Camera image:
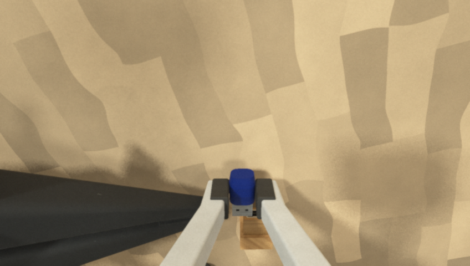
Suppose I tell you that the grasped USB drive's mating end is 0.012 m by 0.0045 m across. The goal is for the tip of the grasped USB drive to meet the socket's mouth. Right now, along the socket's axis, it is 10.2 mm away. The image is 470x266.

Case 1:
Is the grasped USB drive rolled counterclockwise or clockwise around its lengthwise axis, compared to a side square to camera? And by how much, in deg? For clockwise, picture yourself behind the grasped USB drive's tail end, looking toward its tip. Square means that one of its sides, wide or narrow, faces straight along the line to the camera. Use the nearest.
counterclockwise, 1 degree
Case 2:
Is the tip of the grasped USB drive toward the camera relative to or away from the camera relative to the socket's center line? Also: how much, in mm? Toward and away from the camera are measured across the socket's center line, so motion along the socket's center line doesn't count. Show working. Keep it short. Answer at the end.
Tip at (242, 213), socket at (256, 213)
Gap along the axis ≈ 10.2 mm
Pushed straight in, it lands at (242, 224)
Its miss has a component of 11.0 px toward the camera
Scale that way ≈ 1.27 px/mm
Offset = 11.0 / 1.27 = 8.7 mm
Final answer: toward, 8.7 mm
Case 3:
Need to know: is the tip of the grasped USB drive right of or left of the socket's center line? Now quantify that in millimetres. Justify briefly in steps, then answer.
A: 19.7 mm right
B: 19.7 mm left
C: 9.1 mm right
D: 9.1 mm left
Tip at (242, 213), socket at (256, 213)
Gap along the axis ≈ 10.2 mm
Pushed straight in, it lands at (242, 224)
Its miss has a component of 14.4 px left
Scale that way ≈ 1.58 px/mm
Offset = 14.4 / 1.58 = 9.1 mm
Final answer: D
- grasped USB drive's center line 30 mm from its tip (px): (242, 177)
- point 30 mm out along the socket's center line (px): (258, 180)
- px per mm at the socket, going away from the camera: 1.2
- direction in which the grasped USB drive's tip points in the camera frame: [0.01, 0.80, 0.60]
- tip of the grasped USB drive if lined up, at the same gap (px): (257, 202)
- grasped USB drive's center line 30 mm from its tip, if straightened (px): (242, 177)
